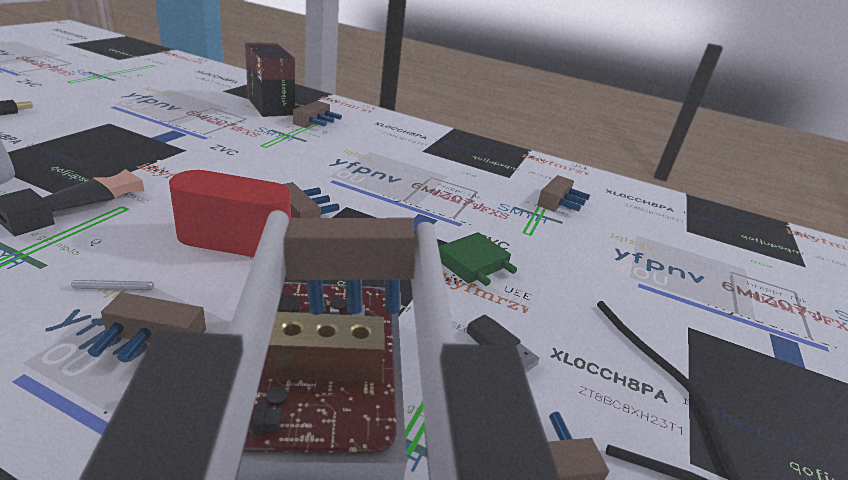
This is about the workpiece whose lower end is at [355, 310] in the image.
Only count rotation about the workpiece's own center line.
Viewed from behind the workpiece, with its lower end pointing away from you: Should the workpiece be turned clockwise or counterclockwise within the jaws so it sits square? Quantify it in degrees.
Counterclockwise, 2°

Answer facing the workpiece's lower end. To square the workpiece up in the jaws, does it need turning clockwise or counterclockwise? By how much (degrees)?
Clockwise, 2°

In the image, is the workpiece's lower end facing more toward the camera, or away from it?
Away
